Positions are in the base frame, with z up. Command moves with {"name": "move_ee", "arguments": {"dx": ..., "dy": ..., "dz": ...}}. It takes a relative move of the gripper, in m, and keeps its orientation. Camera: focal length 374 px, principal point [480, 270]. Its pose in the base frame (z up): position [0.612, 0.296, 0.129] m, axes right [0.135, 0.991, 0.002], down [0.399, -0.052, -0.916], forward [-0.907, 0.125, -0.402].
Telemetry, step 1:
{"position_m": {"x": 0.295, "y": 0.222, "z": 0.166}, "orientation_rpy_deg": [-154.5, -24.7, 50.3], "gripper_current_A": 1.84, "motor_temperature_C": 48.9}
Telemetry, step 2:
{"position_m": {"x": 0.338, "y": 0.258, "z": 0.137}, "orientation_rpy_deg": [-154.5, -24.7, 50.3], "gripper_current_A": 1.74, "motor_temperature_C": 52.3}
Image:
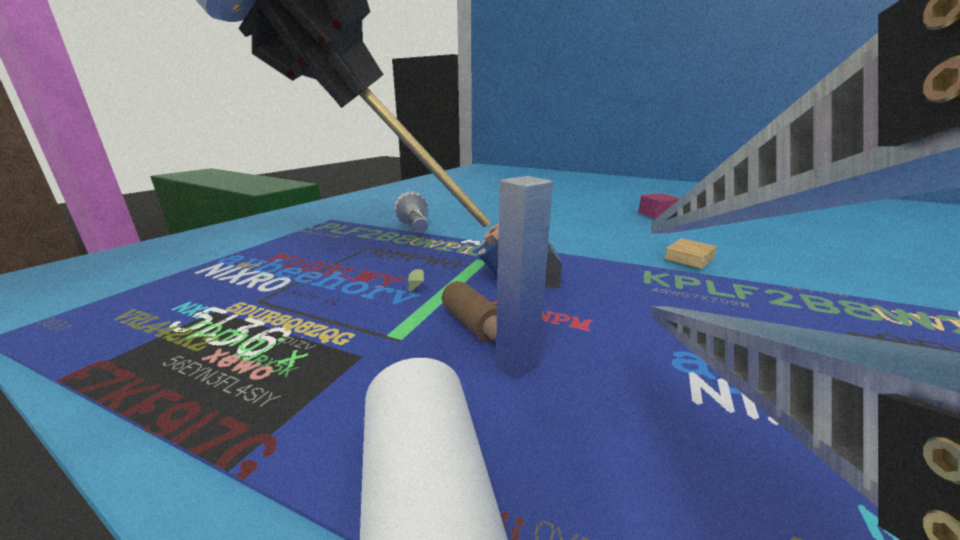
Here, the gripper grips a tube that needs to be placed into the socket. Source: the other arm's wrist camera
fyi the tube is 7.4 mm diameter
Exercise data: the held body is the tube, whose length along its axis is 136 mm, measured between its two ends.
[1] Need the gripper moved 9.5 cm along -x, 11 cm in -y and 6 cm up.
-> {"name": "move_ee", "arguments": {"dx": -0.095, "dy": -0.110, "dz": 0.060}}
